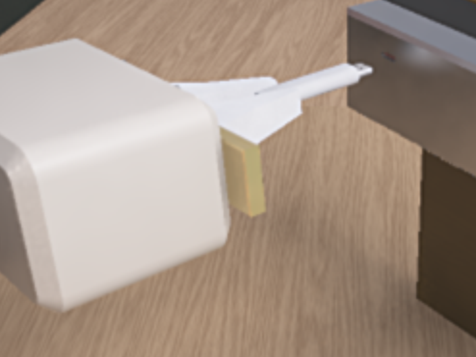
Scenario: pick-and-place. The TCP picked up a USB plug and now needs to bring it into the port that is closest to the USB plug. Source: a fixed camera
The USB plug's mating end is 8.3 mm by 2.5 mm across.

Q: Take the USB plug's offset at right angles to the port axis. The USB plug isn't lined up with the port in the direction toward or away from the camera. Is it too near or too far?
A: Too far

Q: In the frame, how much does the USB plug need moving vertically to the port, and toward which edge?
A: 2 mm, toward the top edge

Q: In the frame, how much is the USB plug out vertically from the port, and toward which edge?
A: 2 mm, toward the bottom edge

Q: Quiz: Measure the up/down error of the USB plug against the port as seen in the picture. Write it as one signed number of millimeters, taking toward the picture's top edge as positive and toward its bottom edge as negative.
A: -2 mm
